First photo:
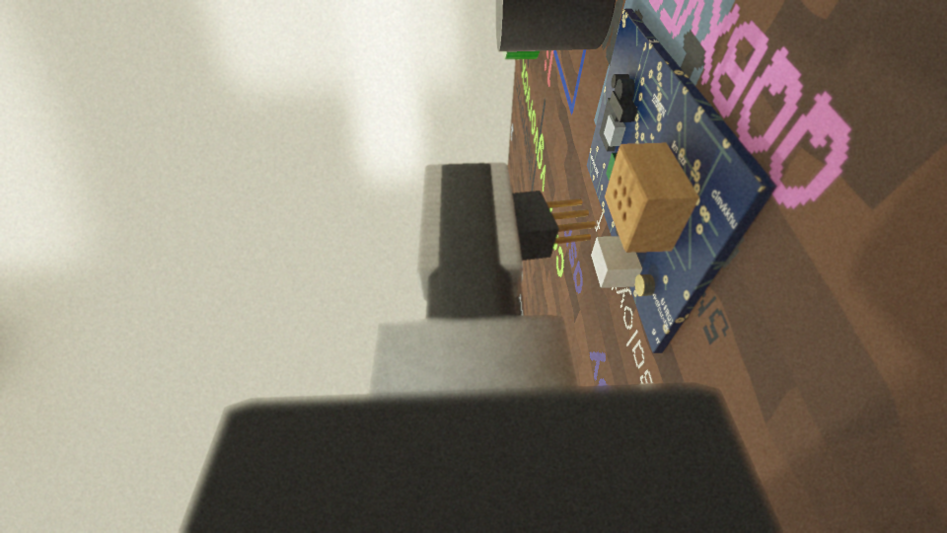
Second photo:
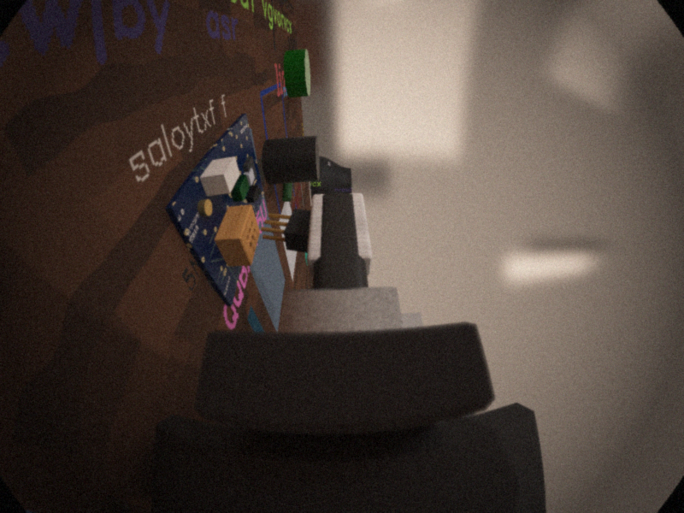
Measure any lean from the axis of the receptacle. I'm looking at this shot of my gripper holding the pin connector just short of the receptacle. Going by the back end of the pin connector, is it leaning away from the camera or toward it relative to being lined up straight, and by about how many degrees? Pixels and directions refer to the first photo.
Toward the camera, 10.4°

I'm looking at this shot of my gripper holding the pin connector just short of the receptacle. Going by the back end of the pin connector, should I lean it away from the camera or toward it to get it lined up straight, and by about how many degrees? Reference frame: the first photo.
Away from the camera, 10.4°

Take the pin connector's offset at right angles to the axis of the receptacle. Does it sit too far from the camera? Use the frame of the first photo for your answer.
Yes.

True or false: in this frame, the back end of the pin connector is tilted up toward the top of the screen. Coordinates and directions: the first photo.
False

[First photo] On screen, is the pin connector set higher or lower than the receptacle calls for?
lower

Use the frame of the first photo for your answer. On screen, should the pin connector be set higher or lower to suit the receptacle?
higher

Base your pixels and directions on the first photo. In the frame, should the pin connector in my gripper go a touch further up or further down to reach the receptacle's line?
up
